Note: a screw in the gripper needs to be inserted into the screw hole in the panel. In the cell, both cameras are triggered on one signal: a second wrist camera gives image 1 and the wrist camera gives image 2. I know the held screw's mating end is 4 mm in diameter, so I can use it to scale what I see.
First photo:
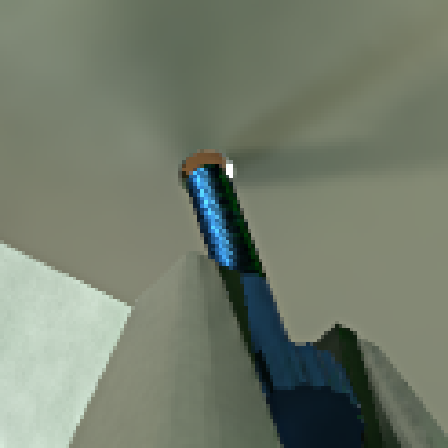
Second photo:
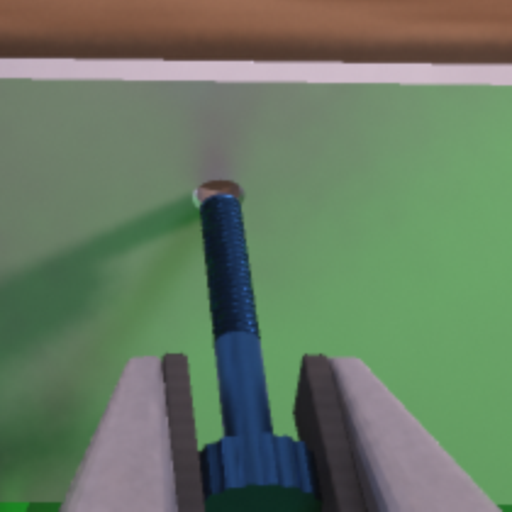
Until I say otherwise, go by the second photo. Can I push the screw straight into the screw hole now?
Yes. It's lined up and straight, so push it straight in.
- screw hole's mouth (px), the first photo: [206, 173]
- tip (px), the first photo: [208, 181]
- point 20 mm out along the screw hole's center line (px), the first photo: [262, 341]
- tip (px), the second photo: [220, 205]
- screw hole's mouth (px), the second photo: [218, 196]
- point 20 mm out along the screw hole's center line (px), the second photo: [243, 400]
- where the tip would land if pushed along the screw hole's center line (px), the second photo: [218, 196]
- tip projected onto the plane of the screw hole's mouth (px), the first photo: [205, 173]
